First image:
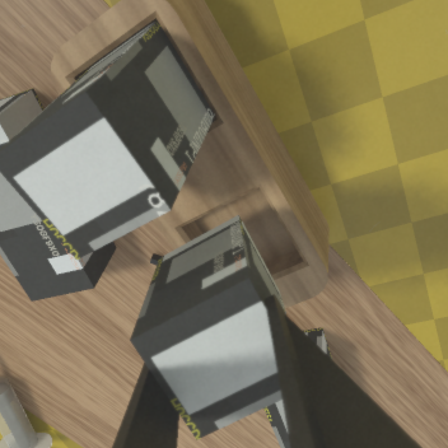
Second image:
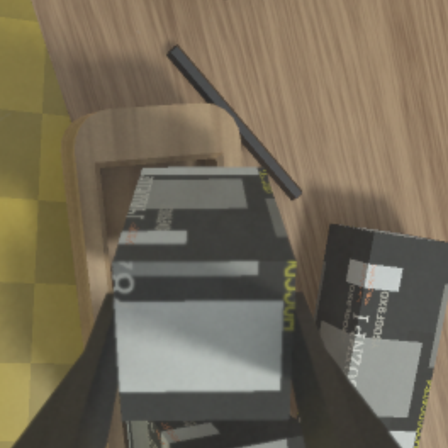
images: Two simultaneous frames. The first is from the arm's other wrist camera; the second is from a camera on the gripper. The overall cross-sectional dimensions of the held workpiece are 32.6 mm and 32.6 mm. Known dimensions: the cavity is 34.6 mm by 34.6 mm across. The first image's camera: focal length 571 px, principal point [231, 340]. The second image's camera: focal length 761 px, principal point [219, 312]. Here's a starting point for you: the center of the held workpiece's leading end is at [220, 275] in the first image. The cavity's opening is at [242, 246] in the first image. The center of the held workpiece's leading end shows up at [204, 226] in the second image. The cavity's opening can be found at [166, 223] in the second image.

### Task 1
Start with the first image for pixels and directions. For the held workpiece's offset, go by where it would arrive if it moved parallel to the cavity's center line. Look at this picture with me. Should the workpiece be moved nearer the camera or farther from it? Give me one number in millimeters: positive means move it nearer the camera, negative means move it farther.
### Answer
+4.9 mm
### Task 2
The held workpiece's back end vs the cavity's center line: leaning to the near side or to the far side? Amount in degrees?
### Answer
near side, 19°
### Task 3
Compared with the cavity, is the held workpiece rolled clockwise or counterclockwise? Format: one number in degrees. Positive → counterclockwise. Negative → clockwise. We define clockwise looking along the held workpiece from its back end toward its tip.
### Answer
-2
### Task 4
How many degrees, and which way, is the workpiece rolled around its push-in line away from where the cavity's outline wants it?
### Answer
2° clockwise.
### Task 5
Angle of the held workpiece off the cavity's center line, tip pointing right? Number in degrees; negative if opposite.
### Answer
-5
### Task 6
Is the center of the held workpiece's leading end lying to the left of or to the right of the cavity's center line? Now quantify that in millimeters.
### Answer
left, 5.2 mm
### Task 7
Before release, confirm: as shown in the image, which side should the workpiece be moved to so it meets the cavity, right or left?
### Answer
Right
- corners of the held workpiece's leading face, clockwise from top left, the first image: [159, 258], [238, 214], [279, 291], [203, 330]
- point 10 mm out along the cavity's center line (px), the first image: [238, 261]
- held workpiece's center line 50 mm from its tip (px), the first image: [220, 325]
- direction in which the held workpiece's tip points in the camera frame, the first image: [-0.02, -0.40, 0.92]
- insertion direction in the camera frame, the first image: [0.14, -0.65, 0.75]
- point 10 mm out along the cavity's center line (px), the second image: [174, 226]
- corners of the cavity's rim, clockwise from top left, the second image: [100, 168], [218, 158], [226, 274], [113, 289]
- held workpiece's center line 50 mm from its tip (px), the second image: [204, 293]
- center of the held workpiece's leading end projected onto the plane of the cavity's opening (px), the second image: [189, 221]
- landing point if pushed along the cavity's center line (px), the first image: [226, 253]
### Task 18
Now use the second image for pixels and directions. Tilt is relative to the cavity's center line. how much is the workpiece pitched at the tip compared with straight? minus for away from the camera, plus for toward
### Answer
-12°
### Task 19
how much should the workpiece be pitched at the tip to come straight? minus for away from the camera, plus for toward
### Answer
+12°
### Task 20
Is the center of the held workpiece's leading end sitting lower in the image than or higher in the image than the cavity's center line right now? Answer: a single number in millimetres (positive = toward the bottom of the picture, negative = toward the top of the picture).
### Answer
-2.8
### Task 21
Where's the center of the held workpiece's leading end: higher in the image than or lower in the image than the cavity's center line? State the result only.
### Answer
higher
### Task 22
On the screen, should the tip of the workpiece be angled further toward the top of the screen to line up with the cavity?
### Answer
No
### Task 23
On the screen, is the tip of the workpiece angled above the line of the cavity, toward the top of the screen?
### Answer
Yes
